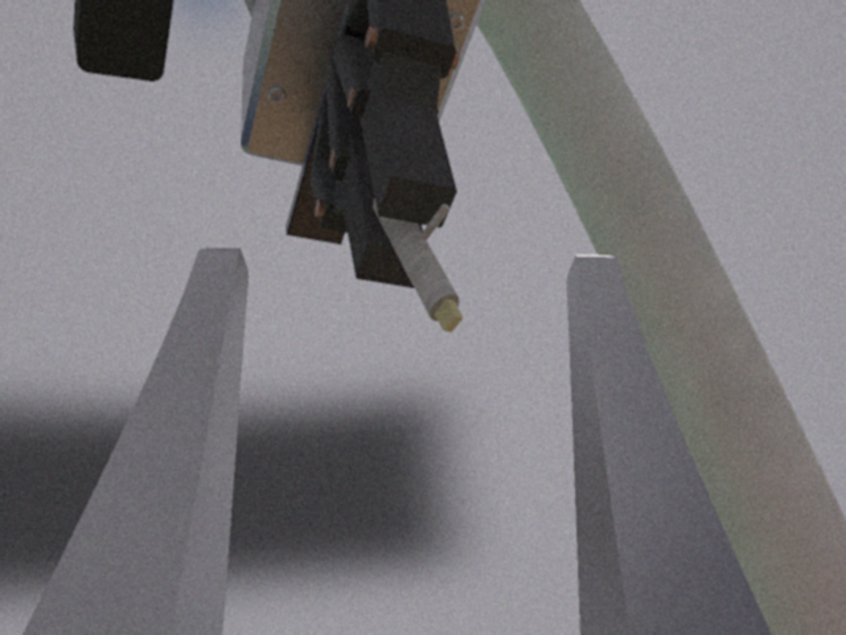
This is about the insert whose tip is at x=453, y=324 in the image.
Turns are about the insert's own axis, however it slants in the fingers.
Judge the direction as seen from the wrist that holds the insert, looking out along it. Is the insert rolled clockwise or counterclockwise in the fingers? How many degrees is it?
16 degrees counterclockwise
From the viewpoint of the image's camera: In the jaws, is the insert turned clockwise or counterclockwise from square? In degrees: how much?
16 degrees clockwise
